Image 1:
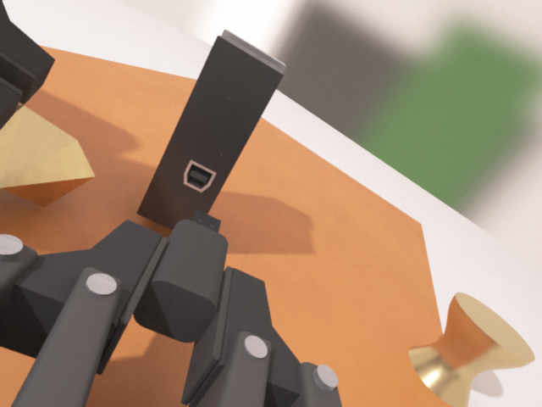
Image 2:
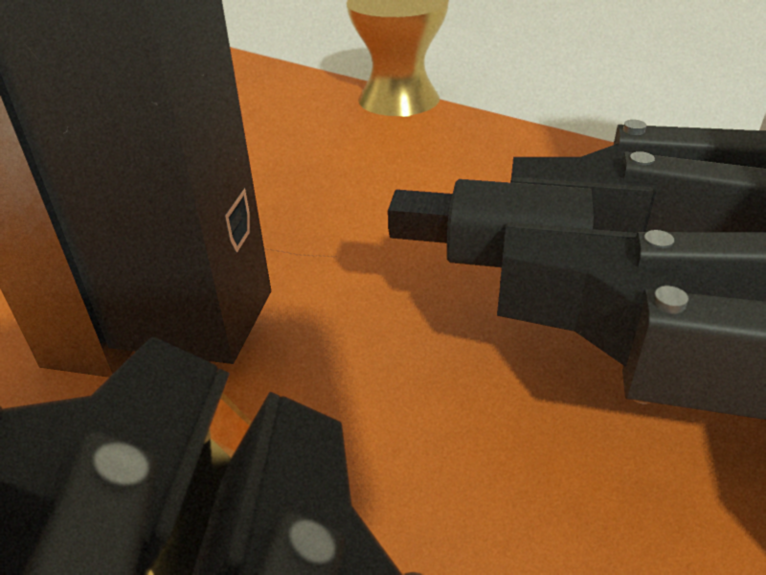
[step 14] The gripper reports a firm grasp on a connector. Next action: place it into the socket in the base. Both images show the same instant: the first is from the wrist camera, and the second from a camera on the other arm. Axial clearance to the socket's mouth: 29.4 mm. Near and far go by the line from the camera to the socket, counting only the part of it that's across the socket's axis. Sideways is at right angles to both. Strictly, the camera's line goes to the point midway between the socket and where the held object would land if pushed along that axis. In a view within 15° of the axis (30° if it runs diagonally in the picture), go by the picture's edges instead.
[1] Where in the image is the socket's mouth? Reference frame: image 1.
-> (198, 177)
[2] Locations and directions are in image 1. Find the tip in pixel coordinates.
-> (203, 224)
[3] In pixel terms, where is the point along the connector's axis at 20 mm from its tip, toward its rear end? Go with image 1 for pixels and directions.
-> (191, 262)
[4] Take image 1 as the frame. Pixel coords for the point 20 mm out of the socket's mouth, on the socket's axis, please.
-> (187, 199)
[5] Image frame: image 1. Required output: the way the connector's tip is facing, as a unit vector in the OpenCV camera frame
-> [-0.01, -0.42, 0.91]
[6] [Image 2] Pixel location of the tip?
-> (391, 215)
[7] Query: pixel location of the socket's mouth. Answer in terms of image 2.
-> (239, 222)
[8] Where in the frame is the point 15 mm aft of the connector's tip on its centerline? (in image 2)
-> (466, 221)
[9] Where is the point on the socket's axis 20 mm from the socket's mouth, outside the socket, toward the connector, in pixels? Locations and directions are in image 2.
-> (336, 231)
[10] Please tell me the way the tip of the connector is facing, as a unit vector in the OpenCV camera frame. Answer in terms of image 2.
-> [-0.98, -0.10, 0.18]
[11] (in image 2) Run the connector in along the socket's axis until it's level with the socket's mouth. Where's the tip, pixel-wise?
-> (252, 203)
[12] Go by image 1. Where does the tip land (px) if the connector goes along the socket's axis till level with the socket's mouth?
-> (216, 186)
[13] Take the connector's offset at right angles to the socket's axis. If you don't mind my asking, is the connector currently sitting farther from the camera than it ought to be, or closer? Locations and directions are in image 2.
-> farther
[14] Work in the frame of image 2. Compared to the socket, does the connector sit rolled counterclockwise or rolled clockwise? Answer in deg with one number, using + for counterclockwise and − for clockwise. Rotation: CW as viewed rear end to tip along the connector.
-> 0
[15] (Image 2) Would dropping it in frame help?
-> Yes
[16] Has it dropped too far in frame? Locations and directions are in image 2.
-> No
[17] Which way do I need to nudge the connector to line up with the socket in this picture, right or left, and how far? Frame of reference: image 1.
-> Left, 7.4 mm
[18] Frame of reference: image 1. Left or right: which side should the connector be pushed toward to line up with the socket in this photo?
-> left
